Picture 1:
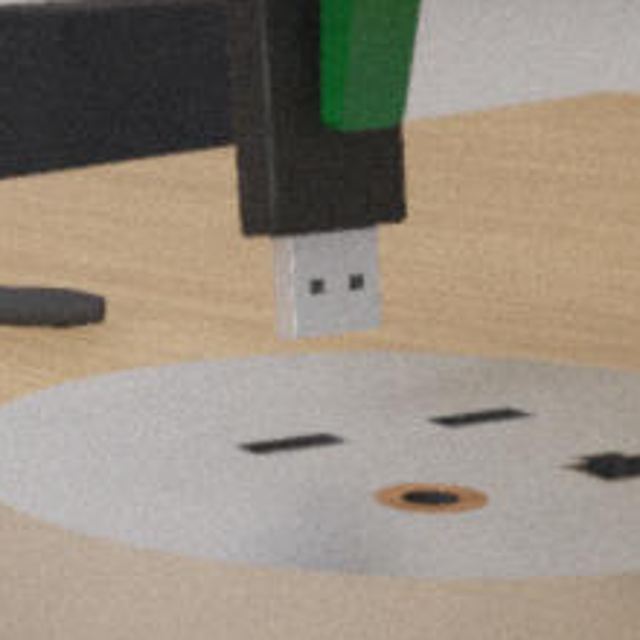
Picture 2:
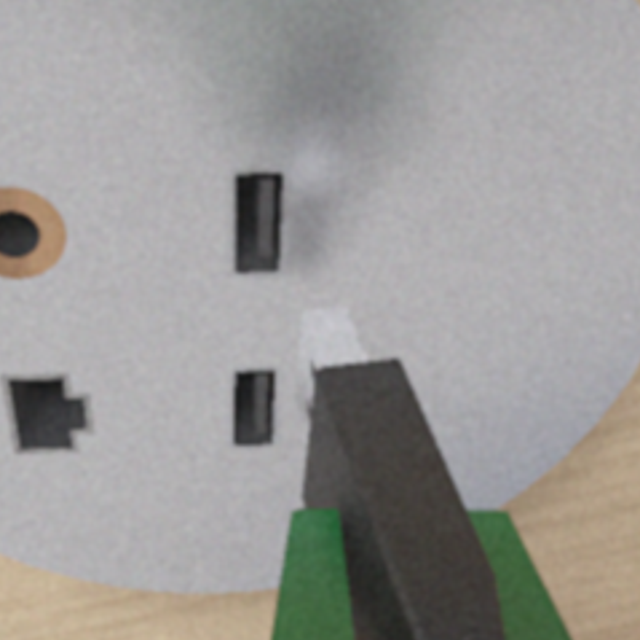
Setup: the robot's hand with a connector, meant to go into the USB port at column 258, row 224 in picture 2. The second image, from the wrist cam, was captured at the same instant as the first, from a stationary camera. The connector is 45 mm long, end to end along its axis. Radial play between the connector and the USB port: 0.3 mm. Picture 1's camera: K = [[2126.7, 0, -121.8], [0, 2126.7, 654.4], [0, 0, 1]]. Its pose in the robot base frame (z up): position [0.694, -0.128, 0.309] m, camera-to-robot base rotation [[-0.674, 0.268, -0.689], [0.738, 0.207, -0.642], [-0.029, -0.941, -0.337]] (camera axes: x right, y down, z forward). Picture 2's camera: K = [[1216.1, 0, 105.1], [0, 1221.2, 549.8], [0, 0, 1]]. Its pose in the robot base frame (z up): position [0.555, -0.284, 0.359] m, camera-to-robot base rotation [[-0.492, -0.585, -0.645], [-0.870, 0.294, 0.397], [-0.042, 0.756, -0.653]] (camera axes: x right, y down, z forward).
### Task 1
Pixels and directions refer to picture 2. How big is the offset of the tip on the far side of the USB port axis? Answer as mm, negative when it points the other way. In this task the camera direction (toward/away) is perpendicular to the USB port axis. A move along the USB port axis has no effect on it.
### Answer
9
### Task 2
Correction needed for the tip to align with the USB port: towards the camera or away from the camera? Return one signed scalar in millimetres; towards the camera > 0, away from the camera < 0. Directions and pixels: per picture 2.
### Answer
9
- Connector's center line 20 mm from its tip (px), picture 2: (368,486)
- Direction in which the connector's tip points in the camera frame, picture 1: [0.10, 0.98, 0.19]
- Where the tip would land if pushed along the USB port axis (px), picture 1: (325,424)
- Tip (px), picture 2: (319,353)
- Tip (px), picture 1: (329,333)
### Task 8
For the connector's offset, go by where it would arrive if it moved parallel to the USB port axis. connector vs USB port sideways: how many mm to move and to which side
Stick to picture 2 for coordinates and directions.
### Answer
5 mm, left
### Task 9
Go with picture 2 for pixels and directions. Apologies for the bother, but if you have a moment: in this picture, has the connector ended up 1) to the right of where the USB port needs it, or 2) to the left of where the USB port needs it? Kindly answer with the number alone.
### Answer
1
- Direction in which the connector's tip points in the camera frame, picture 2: [-0.12, -0.74, 0.66]
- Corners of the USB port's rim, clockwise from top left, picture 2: (234,173), (283,171), (280,272), (234,273)
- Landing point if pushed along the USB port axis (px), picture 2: (311,288)
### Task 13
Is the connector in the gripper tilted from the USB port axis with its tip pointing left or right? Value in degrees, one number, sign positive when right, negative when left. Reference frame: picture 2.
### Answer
-9
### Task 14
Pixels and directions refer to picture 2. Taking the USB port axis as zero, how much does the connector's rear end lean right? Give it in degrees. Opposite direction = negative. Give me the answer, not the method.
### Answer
9
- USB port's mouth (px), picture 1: (292,444)
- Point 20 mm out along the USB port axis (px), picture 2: (266,345)
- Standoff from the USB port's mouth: 11 mm
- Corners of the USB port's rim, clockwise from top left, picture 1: (234,445), (325,433), (350,442), (257,455)
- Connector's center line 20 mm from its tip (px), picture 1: (320,161)
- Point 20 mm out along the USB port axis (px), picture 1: (298,272)
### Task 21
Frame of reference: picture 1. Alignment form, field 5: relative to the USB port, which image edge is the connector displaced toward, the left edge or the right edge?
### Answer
Right edge
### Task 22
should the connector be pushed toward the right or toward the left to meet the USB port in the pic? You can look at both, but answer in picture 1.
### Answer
toward the left
